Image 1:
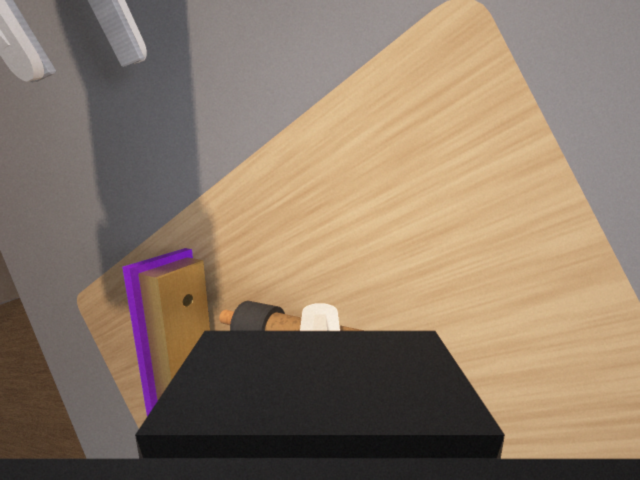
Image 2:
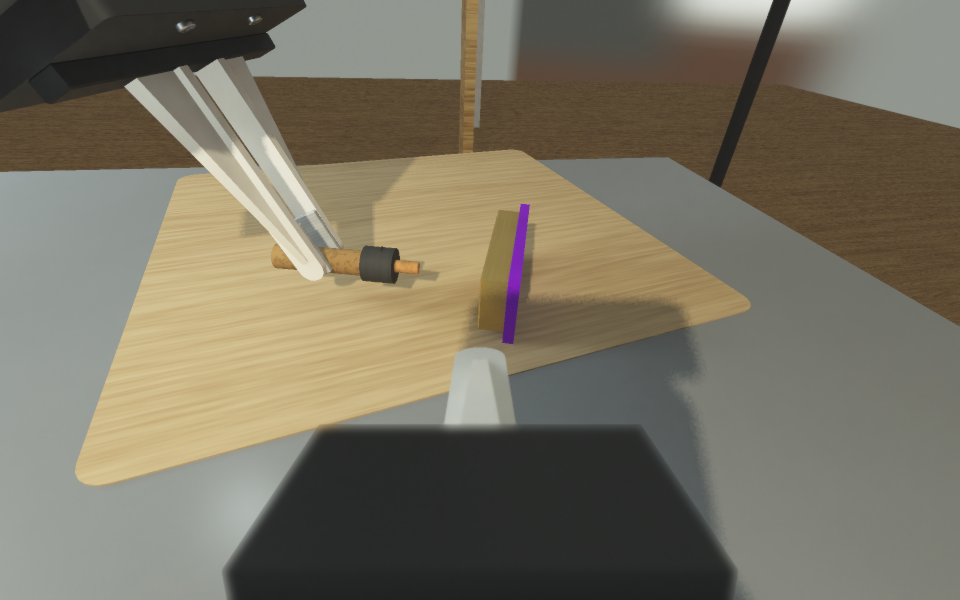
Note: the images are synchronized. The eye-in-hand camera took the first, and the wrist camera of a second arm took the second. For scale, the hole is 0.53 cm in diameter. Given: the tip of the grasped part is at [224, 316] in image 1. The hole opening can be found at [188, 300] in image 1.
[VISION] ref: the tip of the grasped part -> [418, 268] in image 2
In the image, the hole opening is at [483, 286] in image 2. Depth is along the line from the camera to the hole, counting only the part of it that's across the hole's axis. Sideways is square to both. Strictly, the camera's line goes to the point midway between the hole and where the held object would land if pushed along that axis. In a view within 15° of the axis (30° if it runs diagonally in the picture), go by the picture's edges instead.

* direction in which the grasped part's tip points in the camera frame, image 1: [-0.89, -0.07, 0.45]

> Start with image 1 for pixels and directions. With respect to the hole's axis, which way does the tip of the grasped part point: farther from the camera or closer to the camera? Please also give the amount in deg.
farther, 1°

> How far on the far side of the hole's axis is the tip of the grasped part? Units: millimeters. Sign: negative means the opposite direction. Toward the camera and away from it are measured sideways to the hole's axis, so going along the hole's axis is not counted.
-6.7
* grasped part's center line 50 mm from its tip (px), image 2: [297, 257]

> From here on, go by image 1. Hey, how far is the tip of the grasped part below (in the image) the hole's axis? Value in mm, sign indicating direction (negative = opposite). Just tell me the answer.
2.2
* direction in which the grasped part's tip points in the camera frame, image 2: [0.99, 0.09, -0.05]
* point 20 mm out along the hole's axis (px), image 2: [435, 281]
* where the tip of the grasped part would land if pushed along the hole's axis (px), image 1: [173, 302]
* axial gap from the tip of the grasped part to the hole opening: 26.3 mm
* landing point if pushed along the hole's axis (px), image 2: [483, 275]
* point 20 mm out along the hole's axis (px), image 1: [224, 310]
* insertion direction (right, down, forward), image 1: [-0.89, -0.11, 0.44]
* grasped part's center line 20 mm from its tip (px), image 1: [269, 327]

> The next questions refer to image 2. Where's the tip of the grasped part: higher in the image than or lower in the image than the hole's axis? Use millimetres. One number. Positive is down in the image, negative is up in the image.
-4.6

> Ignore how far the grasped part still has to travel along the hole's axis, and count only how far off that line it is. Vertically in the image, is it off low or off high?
High

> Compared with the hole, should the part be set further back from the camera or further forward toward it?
Further back
